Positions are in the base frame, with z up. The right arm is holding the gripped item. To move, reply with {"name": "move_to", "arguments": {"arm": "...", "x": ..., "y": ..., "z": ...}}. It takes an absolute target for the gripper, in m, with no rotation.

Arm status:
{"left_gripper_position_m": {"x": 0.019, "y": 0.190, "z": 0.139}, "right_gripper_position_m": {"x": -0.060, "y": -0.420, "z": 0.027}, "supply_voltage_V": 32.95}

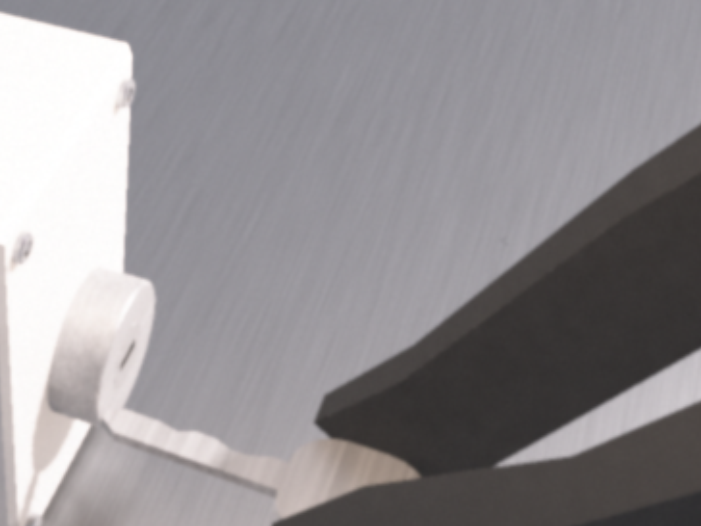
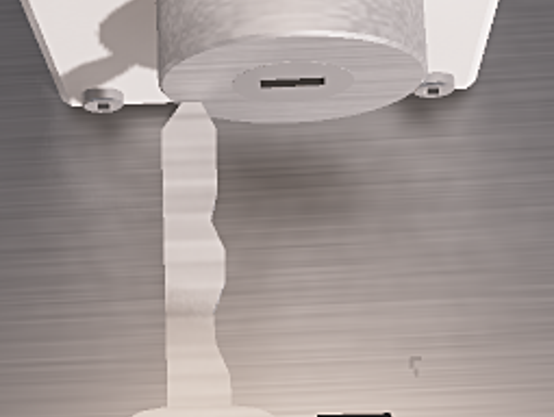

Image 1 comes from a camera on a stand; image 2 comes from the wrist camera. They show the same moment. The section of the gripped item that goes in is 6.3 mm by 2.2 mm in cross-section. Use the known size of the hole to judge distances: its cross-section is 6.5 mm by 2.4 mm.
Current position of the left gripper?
{"x": 0.019, "y": 0.190, "z": 0.139}
